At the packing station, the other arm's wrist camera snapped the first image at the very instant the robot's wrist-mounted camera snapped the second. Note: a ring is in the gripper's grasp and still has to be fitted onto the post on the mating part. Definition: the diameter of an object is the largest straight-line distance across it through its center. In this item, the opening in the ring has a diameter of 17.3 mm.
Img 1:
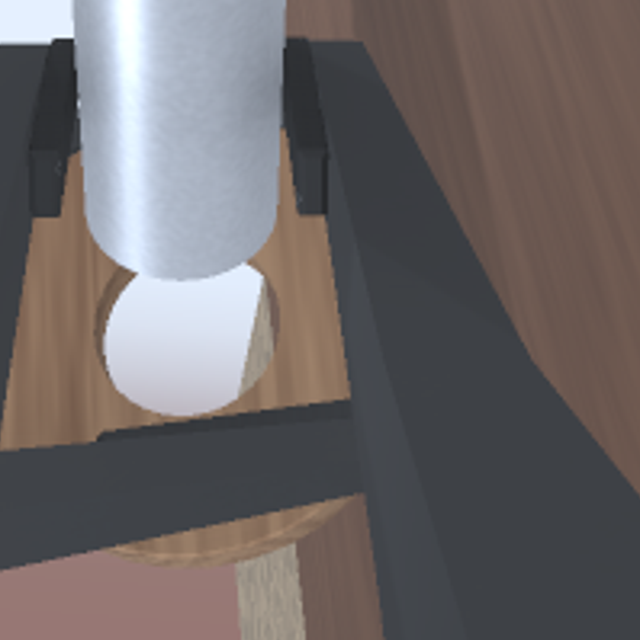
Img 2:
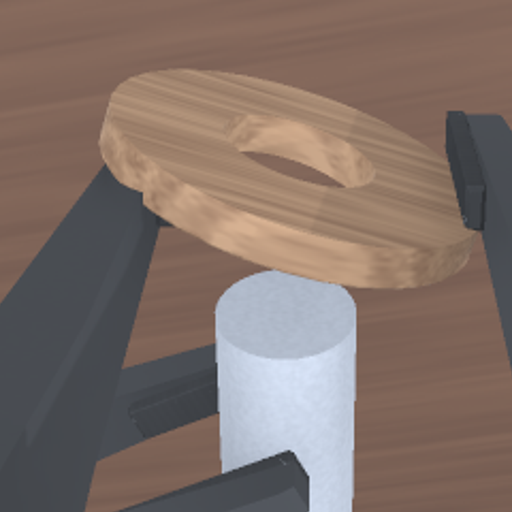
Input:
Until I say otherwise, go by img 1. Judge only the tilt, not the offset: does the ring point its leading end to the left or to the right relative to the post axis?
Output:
Left
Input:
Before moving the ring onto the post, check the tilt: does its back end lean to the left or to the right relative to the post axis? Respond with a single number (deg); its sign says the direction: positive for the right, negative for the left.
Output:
10
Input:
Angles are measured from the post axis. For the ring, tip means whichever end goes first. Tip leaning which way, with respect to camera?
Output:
Toward the camera.
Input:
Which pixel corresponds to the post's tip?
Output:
[181, 204]
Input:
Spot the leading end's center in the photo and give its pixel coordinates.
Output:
[186, 322]
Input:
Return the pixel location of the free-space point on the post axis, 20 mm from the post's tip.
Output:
[183, 345]
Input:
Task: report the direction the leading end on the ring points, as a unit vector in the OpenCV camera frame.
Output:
[-0.17, -0.48, -0.86]
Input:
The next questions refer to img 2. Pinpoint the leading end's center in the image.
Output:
[286, 187]
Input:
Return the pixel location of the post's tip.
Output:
[285, 312]
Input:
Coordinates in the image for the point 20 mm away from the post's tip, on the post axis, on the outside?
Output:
[284, 164]
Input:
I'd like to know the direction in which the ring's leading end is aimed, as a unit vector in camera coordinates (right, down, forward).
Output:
[-0.30, 0.91, 0.28]
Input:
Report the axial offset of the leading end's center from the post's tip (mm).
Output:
16.9
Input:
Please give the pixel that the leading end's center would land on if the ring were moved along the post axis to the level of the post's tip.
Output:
[288, 310]
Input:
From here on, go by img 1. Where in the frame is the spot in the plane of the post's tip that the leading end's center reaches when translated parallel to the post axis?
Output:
[185, 202]
